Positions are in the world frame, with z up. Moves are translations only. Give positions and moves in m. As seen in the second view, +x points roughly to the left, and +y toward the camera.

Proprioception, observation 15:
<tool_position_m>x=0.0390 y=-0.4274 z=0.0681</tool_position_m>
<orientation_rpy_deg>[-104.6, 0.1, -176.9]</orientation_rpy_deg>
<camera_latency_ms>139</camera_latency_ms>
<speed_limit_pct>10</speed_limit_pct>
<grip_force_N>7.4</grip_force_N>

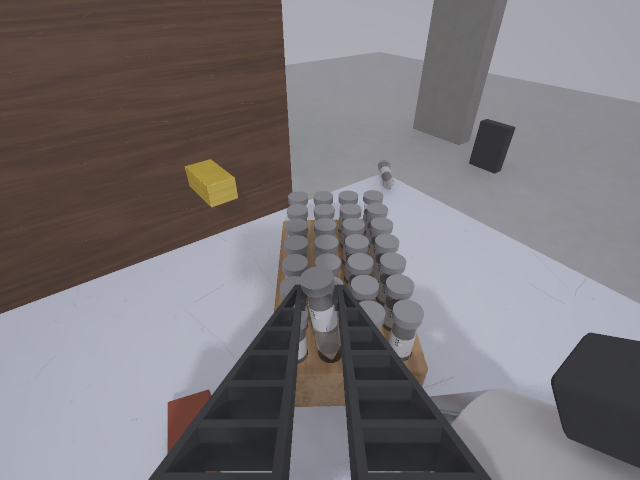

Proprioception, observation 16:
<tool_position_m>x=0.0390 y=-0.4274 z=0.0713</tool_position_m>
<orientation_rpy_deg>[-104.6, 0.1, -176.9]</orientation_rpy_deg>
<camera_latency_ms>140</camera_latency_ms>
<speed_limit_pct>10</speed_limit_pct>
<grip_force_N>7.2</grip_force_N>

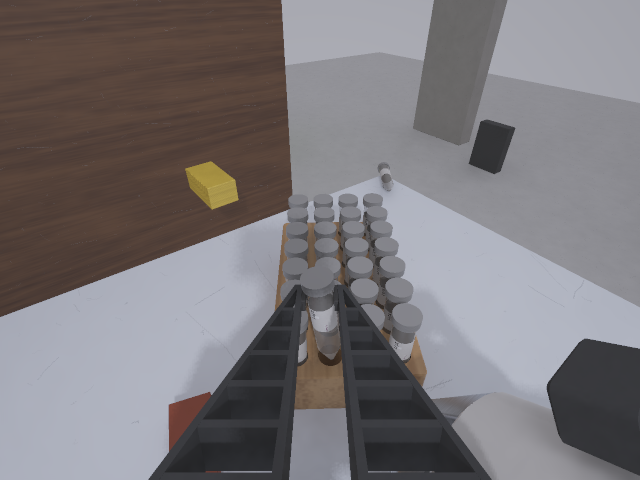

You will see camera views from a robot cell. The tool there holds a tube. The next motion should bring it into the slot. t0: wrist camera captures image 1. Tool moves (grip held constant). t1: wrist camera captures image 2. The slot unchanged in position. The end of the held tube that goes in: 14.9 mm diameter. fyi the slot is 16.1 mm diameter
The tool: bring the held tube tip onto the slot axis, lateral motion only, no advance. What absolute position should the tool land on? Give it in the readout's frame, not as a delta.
x=0.0398 y=-0.4312 z=0.0713
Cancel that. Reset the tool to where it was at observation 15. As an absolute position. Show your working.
Now at x=0.0390 y=-0.4274 z=0.0713
Move by x=0.0000 y=0.0000 z=-0.0032
x: 0.0390 + 0.0000 = 0.0390
y: -0.4274 + 0.0000 = -0.4274
z: 0.0713 - 0.0032 = 0.0681
Final answer: x=0.0390 y=-0.4274 z=0.0681
